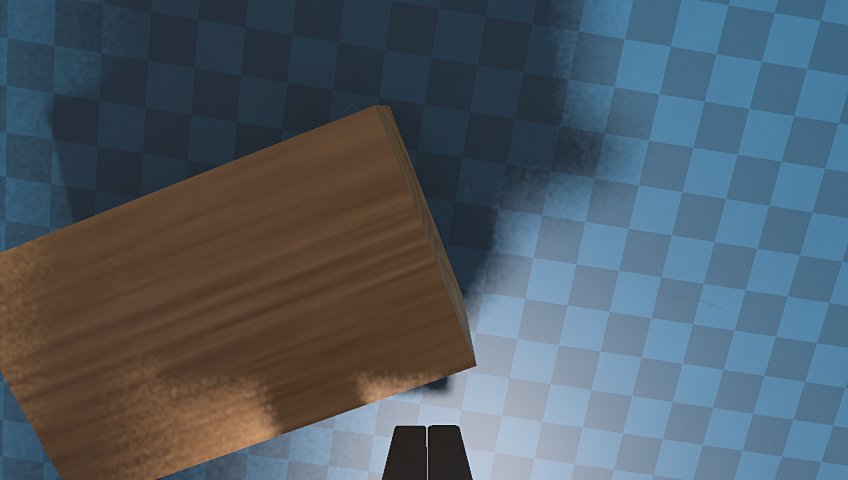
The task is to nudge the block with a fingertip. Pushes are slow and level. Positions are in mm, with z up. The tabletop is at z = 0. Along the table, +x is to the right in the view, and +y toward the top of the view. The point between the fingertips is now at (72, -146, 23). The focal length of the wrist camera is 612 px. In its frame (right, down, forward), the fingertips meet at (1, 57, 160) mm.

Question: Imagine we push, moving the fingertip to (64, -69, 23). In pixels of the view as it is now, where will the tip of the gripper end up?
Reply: (393, 162)

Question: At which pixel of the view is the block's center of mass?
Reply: (247, 288)

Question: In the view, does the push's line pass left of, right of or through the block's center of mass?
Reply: Right of it

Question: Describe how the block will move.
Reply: It slides, and turns counterclockwise by about 45° (seen from above).

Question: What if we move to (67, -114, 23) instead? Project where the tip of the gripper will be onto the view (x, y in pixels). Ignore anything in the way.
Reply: (405, 342)

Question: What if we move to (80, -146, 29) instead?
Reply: (456, 470)
